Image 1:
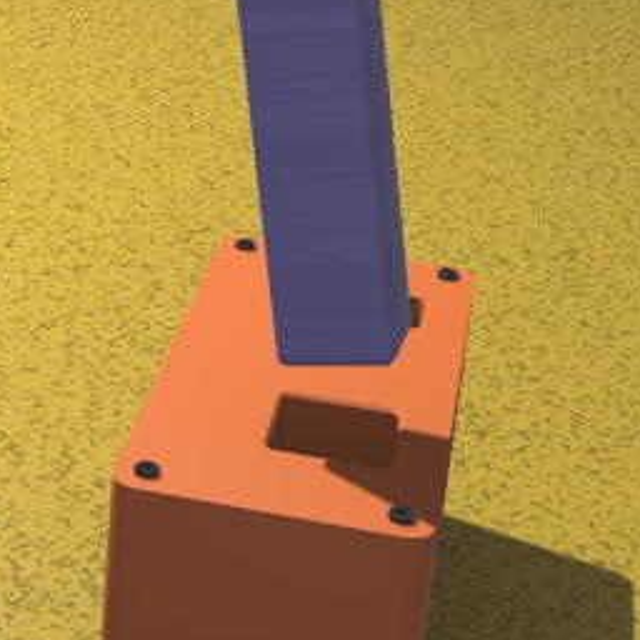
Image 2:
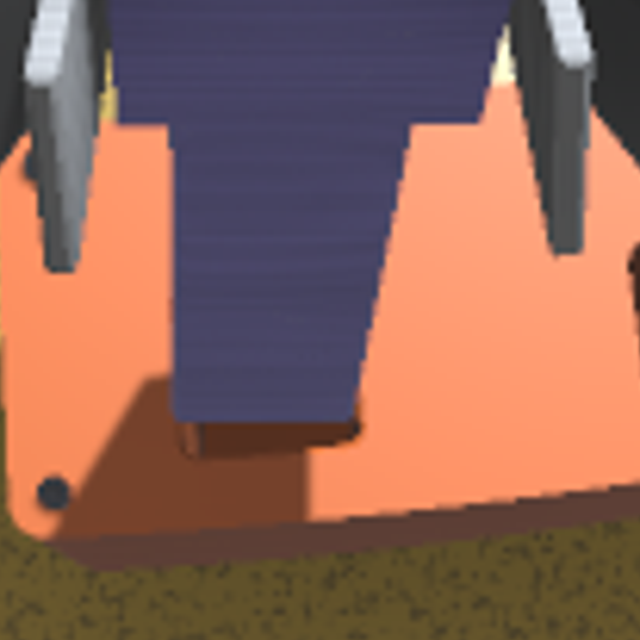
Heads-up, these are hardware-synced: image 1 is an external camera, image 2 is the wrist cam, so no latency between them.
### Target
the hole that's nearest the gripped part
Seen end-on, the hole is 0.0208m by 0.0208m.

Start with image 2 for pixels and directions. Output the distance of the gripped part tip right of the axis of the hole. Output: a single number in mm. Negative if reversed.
0

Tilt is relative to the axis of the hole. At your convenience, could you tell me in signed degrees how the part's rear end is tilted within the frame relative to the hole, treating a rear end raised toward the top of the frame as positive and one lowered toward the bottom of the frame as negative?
+12°

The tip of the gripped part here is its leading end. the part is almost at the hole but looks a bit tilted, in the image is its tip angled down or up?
its tip is angled down.

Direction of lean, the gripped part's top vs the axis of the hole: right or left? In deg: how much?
right, 4°

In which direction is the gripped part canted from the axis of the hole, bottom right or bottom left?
left
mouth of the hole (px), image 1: (334, 428)
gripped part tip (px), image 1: (346, 348)
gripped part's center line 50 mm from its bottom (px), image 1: (315, 61)
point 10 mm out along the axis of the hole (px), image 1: (340, 377)
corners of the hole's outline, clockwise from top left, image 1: (283, 392), (401, 411), (389, 468), (265, 446)
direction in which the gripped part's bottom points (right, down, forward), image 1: [0.14, 0.96, 0.23]
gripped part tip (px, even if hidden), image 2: (261, 346)
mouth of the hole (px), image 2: (265, 367)
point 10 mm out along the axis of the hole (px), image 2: (262, 352)
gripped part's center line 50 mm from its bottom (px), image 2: (280, 134)
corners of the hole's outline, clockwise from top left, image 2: (172, 291), (344, 276), (361, 442), (184, 458)
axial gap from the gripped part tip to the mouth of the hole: 16 mm
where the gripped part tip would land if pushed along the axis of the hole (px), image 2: (266, 369)
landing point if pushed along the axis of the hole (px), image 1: (336, 429)
